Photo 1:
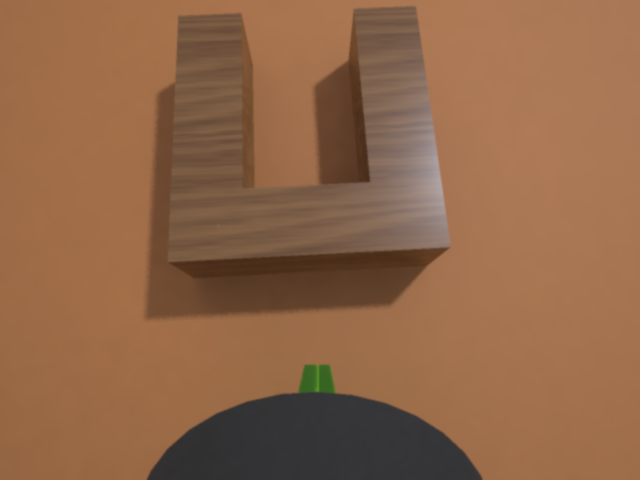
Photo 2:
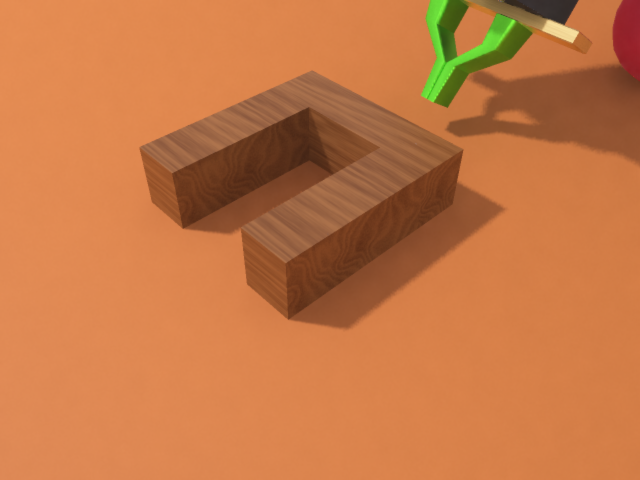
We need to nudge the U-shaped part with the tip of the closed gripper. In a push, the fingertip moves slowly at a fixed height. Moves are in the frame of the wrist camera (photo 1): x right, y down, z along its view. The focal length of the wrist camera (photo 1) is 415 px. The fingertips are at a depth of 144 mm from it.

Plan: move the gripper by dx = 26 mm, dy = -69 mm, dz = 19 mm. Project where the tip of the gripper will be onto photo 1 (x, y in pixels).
(383, 190)

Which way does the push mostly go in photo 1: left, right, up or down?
up

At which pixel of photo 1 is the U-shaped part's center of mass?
(305, 157)

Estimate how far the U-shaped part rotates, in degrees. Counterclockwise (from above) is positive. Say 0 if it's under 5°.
21

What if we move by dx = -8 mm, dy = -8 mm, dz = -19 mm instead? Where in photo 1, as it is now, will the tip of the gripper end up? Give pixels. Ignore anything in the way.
(289, 378)

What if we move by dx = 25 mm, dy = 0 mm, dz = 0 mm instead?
(390, 383)

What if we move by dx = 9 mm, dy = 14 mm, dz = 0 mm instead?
(342, 425)

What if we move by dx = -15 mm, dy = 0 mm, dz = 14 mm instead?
(277, 371)

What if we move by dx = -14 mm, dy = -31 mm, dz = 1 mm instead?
(276, 292)

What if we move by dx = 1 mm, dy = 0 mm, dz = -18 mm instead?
(318, 405)
